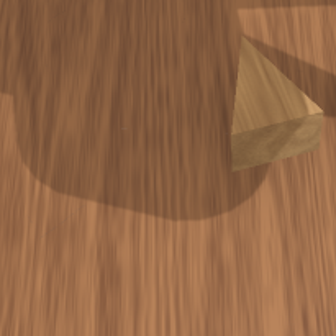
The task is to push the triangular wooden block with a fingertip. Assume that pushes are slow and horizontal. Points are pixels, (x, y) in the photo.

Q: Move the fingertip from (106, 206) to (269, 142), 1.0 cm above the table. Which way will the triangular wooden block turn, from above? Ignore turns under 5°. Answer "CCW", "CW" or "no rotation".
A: CCW
